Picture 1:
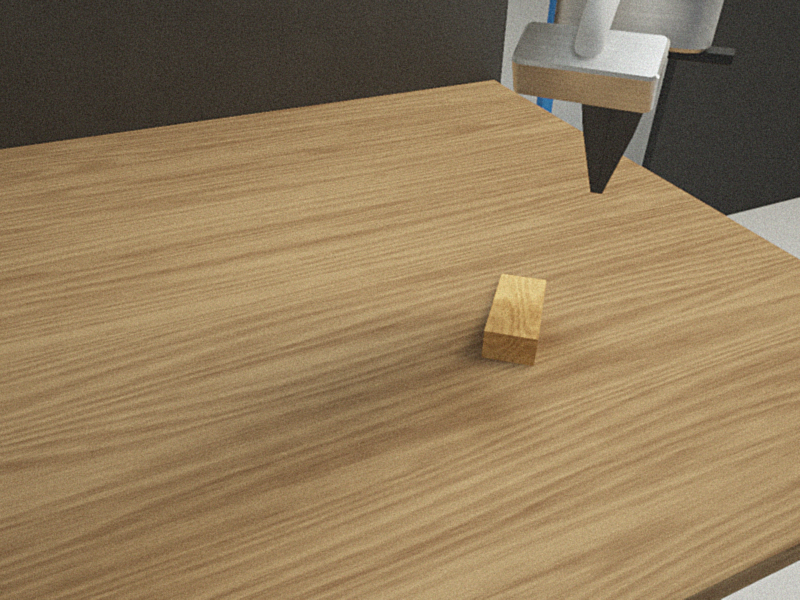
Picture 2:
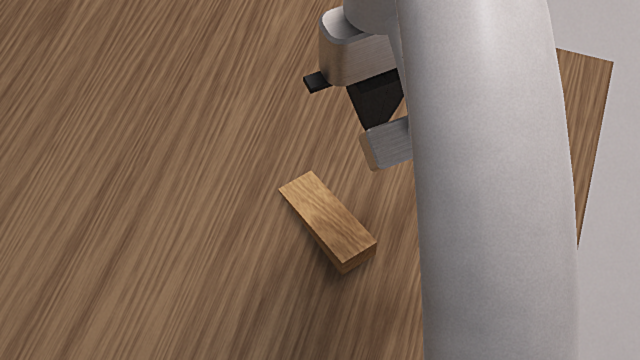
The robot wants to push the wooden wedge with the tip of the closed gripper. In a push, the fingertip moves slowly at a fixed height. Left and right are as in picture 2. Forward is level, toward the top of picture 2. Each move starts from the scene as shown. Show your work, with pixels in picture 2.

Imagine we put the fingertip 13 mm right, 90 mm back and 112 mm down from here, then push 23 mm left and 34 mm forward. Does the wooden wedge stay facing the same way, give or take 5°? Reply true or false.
Center of mass: (334, 228)
Path: (381, 287) to (354, 253)
Looking along the push, its line passes 1 mm right of the center of mass.
That leaves almost no lever to turn it.
Answer: true

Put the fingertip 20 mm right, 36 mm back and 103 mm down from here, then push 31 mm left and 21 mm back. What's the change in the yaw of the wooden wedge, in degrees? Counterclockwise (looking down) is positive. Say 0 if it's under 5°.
Center of mass: (334, 228)
Path: (387, 228) to (353, 248)
Looking along the push, its line passes 29 mm left of the center of mass.
Pushing on the left turns it clockwise.
Answer: -22

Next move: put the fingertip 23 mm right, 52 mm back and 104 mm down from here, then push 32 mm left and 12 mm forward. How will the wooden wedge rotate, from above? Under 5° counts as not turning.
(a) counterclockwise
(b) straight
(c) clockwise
Center of mass: (334, 228)
Path: (391, 244) to (356, 232)
The line of the push goes through the center of mass.
The fingertip meets that side 54° from head-on, so it slides along it, and the force ends up left of the center of mass.
That turns it clockwise.
Answer: c

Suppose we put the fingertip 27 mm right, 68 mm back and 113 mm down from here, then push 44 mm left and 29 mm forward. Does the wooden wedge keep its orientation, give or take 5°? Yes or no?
Center of mass: (334, 228)
Path: (396, 265) to (346, 236)
The line of the push goes through the center of mass.
That leaves almost no lever to turn it.
Answer: Yes

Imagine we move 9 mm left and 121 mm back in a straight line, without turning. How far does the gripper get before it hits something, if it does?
Path of the gripper's tip: (369, 131) to (362, 263)
Height above the table: 118 mm to 118 mm
Nothing is in the way.
Answer: All the way
